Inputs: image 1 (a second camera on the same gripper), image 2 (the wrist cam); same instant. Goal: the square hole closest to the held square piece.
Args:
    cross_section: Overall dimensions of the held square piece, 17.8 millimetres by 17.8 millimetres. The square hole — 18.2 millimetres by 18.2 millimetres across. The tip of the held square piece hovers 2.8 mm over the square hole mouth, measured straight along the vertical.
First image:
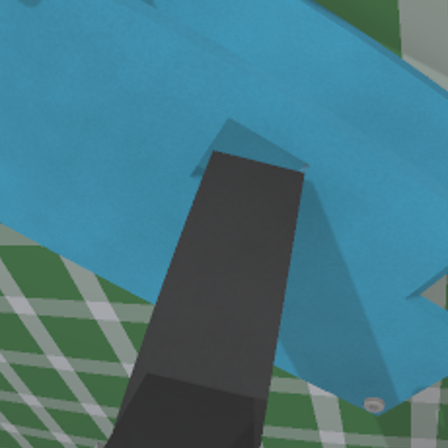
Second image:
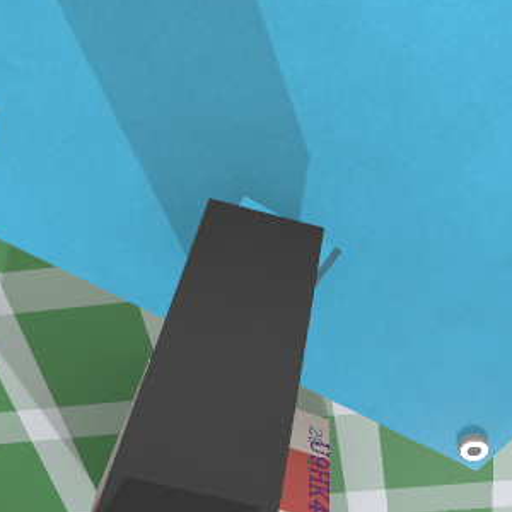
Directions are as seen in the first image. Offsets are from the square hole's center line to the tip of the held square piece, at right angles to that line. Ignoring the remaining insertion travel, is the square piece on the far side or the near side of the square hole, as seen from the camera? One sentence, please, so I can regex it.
It is on the far side.

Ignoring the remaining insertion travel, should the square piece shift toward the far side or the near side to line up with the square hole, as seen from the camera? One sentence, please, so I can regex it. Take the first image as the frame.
It should shift toward the near side.

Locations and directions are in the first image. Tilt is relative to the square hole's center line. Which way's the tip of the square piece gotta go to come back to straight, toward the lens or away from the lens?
Toward

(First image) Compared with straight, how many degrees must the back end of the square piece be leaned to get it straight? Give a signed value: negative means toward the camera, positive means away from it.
+6°

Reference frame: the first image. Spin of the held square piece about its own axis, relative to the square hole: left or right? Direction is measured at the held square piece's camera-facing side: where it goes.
Left

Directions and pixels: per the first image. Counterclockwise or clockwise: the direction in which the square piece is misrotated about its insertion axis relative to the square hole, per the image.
counterclockwise

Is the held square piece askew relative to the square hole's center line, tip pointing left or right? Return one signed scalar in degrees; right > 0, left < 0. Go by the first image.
-3

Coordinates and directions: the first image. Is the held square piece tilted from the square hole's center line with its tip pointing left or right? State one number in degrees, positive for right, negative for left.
-3
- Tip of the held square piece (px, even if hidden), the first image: [251, 194]
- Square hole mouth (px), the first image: [248, 171]
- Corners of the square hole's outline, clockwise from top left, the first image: [228, 117], [310, 165], [265, 219], [189, 176]
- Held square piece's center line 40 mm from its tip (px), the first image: [210, 348]
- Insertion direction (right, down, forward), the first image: [0.19, -0.75, 0.64]
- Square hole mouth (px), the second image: [266, 265]
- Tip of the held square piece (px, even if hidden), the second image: [257, 254]
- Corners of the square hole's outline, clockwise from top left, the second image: [244, 195], [342, 250], [285, 326], [192, 279]
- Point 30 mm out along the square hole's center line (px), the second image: [252, 382]
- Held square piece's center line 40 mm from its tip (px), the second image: [208, 445]
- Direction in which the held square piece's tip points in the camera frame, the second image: [0.11, -0.70, 0.71]
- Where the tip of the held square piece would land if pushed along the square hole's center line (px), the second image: [258, 246]
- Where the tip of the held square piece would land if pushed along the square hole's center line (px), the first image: [254, 185]

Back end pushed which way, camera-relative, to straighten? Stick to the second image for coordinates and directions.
Toward the camera.

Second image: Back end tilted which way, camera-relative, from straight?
Away from the camera.
